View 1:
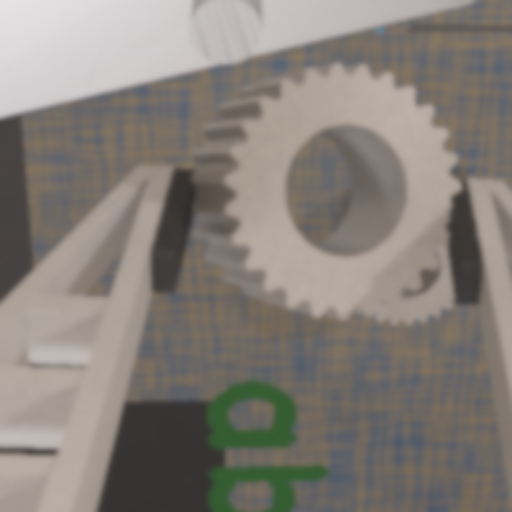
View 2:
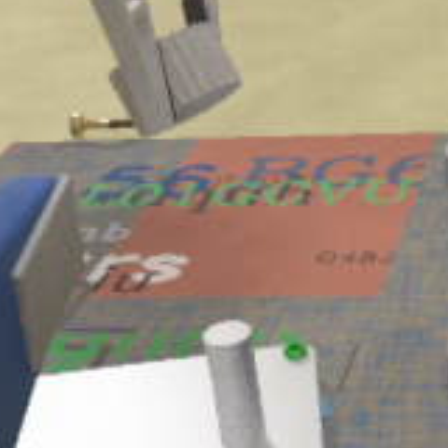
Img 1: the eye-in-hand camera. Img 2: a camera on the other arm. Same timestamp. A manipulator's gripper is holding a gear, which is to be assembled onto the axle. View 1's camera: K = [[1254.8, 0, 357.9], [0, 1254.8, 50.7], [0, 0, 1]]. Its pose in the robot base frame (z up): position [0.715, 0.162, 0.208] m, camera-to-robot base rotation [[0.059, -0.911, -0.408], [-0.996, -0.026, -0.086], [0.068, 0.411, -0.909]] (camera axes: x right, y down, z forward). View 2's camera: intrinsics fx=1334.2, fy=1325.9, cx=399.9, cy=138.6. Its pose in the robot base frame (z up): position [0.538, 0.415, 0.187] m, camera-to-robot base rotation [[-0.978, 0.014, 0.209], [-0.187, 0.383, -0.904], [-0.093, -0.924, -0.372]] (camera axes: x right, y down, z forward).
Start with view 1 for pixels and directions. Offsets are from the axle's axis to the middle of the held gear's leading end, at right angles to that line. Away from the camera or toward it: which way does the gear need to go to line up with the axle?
away
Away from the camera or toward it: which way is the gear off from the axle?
toward
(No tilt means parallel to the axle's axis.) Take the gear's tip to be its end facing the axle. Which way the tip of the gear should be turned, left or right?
It should be turned to the right.
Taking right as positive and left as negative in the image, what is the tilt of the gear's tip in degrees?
-17.5°
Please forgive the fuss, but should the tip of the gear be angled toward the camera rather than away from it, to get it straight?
Yes
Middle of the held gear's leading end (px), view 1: (297, 188)
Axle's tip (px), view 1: (225, 31)
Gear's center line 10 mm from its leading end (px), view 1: (329, 189)
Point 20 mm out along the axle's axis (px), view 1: (221, 90)
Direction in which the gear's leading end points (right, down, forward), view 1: [-0.38, 0.09, 0.92]
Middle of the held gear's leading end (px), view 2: (192, 109)
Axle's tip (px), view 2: (226, 333)
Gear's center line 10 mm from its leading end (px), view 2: (170, 70)
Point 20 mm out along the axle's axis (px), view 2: (214, 255)
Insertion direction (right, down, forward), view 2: [0.09, 0.92, 0.37]
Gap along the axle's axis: 51.2 mm
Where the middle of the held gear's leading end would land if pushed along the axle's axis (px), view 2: (225, 312)
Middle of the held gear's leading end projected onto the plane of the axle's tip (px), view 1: (289, 11)
